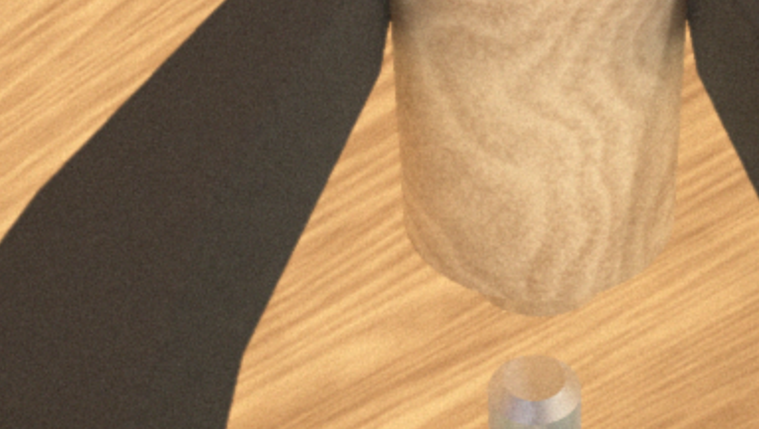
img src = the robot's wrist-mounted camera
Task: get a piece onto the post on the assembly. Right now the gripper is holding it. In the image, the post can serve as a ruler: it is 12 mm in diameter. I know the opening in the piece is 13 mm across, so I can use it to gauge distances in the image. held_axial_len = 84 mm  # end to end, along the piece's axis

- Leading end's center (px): [538, 270]
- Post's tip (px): [534, 377]
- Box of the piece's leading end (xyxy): [471, 227, 606, 318]
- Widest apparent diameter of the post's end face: 63 px
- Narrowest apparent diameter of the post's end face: 46 px
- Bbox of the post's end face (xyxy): [503, 354, 565, 401]
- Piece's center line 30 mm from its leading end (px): [538, 64]
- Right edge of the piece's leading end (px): [606, 270]
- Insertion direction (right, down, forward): [0.01, 0.86, 0.51]
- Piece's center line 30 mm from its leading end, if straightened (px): [538, 64]
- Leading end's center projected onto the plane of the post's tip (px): [538, 369]

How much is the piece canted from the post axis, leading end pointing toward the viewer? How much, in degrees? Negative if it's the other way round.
0

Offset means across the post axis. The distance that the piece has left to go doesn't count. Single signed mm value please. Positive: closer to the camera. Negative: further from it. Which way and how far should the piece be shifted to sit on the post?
1.5

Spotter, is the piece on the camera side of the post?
No

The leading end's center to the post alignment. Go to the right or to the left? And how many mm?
Left, 0.6 mm
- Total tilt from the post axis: 0 degrees
